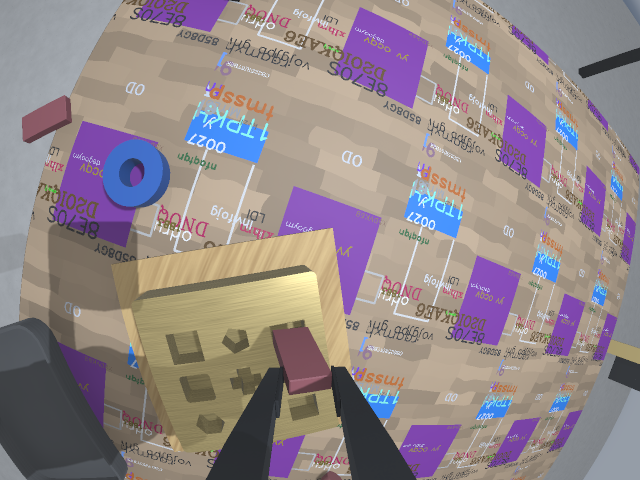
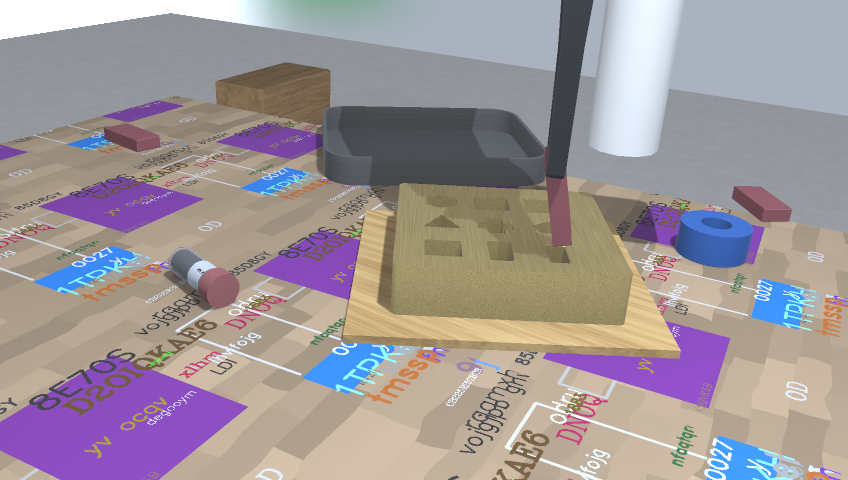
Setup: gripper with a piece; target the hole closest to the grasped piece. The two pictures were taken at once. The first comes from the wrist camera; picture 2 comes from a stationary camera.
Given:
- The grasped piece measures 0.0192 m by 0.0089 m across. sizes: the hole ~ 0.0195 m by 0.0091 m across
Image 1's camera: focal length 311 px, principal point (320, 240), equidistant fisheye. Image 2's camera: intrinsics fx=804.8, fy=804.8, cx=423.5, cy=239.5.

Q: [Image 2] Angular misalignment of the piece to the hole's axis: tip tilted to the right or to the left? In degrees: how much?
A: 11 degrees right

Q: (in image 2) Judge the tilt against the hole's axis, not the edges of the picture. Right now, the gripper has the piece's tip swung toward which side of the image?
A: Right

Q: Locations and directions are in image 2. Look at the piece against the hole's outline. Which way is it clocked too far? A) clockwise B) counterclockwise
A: A

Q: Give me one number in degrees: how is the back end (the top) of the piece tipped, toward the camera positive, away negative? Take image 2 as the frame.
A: +5°

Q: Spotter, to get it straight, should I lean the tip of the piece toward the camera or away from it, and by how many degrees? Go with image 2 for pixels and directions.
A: Toward the camera, 5°

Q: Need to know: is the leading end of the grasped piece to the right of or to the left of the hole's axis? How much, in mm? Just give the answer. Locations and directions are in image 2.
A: 1.0 mm right

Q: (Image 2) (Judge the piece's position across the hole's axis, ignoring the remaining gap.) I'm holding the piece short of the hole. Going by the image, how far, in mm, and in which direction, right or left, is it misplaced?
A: 1.0 mm, right
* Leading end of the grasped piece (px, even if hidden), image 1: (290, 334)
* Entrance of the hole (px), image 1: (288, 330)
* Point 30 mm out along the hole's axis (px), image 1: (296, 352)
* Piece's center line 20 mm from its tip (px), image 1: (298, 356)
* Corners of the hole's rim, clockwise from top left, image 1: (270, 326), (303, 320), (306, 334), (273, 341)
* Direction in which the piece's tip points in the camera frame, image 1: [-0.29, -0.26, 0.92]
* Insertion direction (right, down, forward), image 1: [-0.23, -0.07, 0.97]
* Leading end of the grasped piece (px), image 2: (562, 236)
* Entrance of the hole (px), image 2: (557, 253)
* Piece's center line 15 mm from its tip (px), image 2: (559, 208)
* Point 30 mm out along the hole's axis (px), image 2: (565, 194)
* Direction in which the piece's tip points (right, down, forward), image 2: [0.16, 0.88, 0.44]
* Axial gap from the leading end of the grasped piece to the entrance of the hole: 8.7 mm
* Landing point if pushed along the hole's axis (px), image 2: (559, 253)
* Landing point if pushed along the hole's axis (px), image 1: (288, 329)

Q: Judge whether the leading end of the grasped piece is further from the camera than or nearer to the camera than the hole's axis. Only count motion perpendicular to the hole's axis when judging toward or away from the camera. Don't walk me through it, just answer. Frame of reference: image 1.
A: Nearer

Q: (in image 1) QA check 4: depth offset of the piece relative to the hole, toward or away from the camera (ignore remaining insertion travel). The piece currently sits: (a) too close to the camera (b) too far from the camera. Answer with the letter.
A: a
